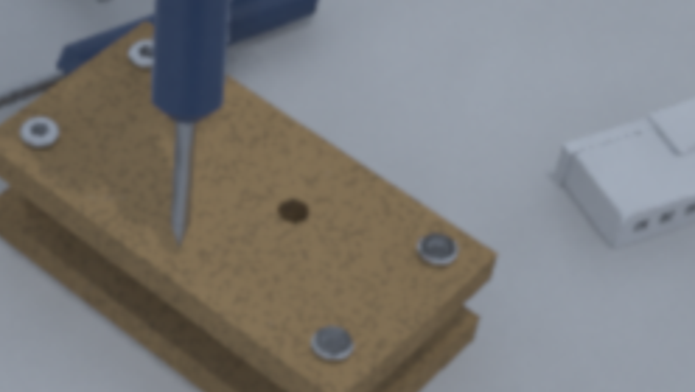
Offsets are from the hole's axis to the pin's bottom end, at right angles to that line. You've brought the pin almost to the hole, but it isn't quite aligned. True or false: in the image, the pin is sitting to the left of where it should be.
True
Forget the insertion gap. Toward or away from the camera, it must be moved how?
Away from the camera
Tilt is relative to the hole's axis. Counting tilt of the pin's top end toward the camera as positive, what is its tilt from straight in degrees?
-17.9°
